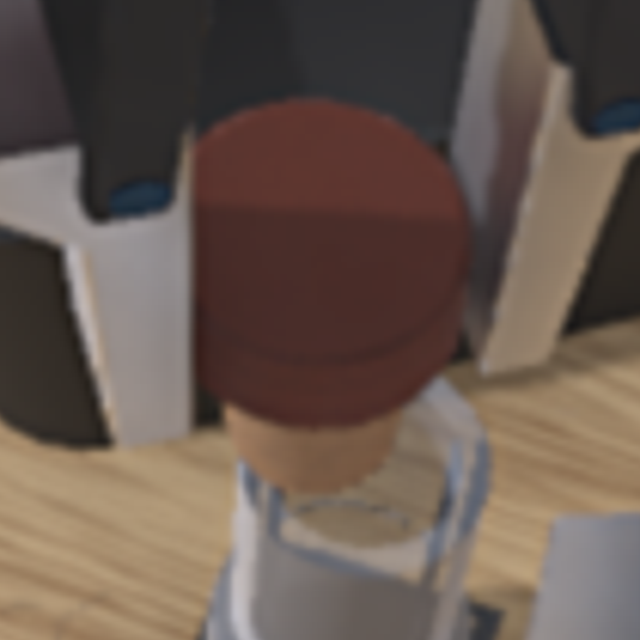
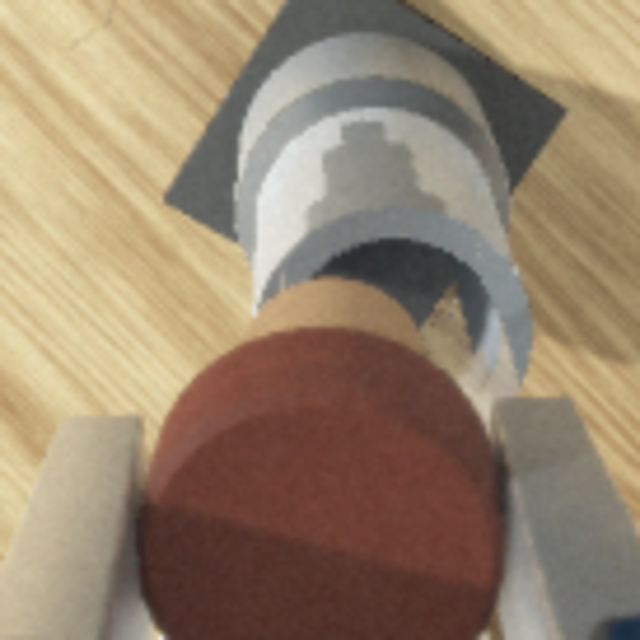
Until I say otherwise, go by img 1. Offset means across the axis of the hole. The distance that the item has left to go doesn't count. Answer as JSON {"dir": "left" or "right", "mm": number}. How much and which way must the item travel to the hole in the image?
{"dir": "right", "mm": 6.2}

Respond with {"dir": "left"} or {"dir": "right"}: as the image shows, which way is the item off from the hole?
{"dir": "left"}

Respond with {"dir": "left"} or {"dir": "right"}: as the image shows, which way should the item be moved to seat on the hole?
{"dir": "right"}

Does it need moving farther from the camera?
Yes.

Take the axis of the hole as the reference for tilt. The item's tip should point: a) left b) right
a

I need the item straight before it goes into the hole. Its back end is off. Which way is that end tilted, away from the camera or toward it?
Toward the camera.

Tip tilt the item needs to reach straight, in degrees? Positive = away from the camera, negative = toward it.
-2°
